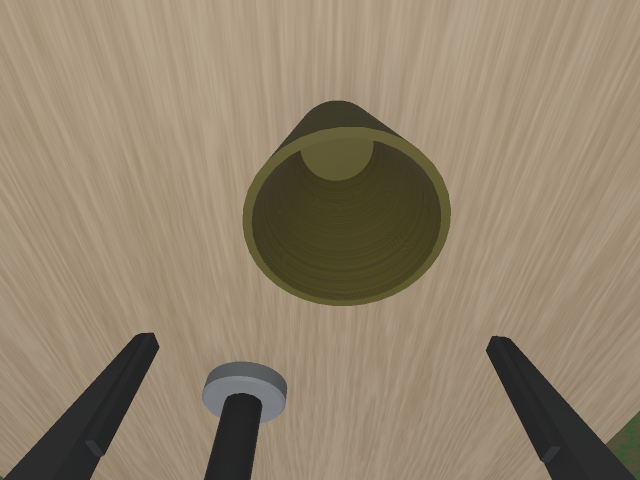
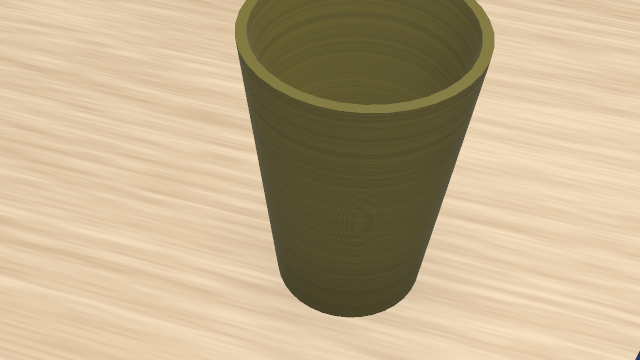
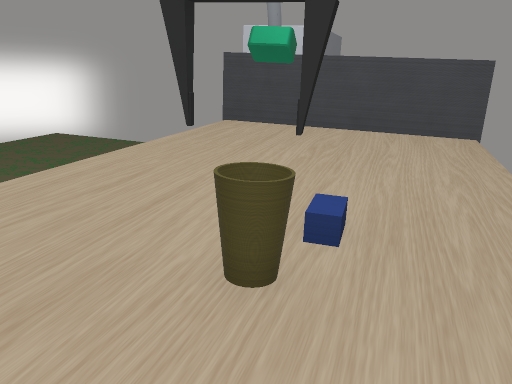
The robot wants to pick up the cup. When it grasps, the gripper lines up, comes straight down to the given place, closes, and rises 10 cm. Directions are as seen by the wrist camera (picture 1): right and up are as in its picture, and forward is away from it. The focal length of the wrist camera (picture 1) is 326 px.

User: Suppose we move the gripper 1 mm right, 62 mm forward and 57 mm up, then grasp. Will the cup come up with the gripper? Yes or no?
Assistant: Yes

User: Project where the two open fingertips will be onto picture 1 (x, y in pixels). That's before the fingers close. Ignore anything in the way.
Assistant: (222, 185) and (425, 186)

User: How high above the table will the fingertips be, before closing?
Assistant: 67 mm
